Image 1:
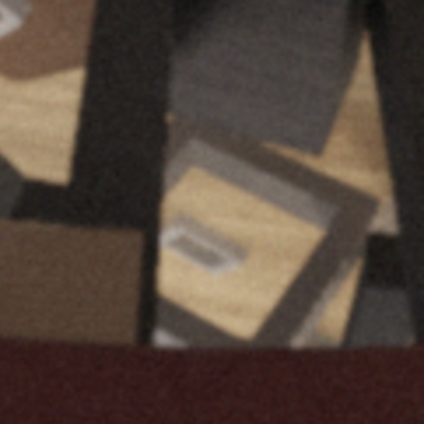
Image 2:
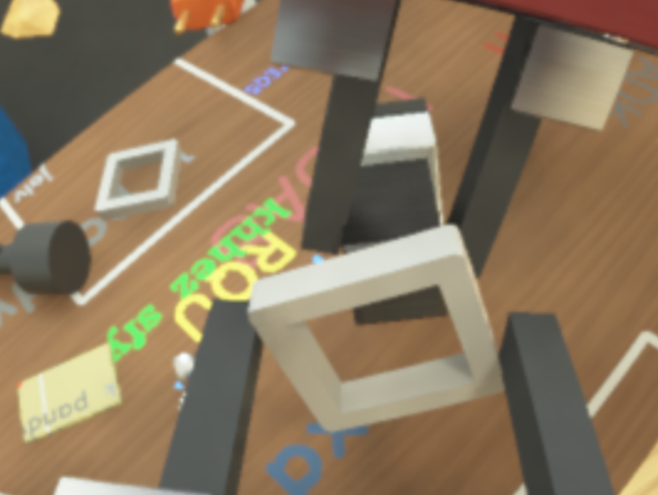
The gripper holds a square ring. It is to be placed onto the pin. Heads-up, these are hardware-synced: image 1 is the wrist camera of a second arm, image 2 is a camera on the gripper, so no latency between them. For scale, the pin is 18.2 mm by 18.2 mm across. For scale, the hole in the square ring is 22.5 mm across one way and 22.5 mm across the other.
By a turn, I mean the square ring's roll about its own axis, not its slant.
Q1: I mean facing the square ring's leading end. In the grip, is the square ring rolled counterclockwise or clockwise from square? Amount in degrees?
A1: Clockwise, 23°
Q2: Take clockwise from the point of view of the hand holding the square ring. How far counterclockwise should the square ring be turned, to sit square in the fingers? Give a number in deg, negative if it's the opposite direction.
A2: -23
